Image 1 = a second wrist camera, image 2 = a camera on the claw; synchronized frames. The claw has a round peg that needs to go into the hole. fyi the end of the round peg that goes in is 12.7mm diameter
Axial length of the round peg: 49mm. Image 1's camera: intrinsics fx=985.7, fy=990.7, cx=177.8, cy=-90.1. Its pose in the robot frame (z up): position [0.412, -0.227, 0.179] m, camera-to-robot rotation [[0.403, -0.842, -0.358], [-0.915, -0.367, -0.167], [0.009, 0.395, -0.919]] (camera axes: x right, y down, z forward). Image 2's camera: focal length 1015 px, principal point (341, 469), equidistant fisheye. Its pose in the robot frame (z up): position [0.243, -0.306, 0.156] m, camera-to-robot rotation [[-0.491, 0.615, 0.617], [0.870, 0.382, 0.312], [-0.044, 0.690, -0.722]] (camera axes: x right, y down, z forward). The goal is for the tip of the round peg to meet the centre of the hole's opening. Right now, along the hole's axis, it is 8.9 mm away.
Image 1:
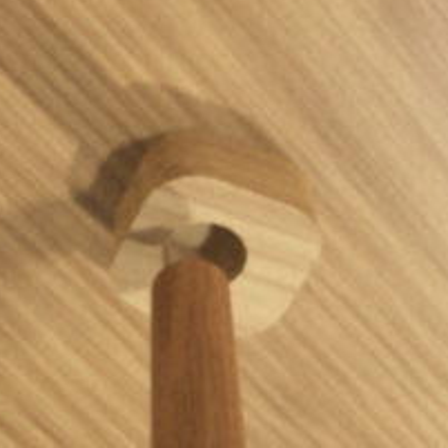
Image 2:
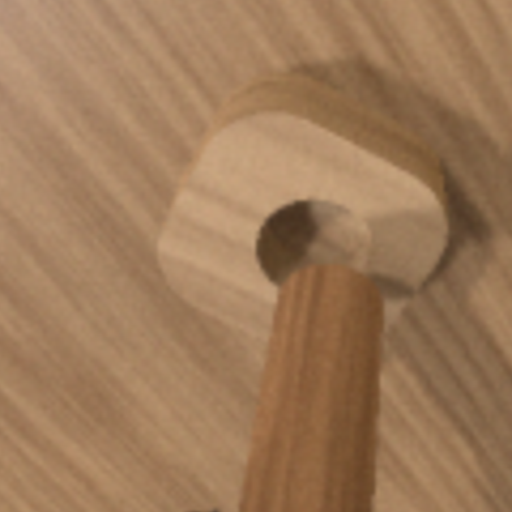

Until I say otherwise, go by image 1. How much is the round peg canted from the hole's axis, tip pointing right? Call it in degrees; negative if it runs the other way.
-1

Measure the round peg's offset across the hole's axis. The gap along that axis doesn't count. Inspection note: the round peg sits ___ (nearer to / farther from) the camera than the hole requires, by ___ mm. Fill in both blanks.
Nearer to, 2 mm

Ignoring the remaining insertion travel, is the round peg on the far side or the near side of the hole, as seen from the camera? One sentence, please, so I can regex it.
It is on the near side.

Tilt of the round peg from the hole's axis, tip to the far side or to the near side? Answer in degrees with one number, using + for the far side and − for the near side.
2

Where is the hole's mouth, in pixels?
(204, 256)

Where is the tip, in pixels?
(190, 288)

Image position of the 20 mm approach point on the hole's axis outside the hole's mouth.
(208, 352)

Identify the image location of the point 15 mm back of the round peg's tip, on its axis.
(193, 361)

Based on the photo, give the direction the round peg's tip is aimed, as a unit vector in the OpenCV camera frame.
[-0.02, -0.36, 0.93]

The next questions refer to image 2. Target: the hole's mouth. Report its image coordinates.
(314, 251)

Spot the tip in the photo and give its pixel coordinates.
(330, 305)

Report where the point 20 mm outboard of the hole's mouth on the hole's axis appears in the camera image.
(303, 347)

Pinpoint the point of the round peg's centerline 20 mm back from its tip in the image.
(316, 420)

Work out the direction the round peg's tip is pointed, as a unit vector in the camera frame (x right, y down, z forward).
[0.06, -0.71, 0.70]

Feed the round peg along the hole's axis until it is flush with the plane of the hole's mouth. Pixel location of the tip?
(334, 265)

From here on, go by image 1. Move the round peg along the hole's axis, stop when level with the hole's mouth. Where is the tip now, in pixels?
(189, 248)

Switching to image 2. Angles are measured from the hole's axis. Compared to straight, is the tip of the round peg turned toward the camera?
Yes

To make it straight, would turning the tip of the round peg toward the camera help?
No
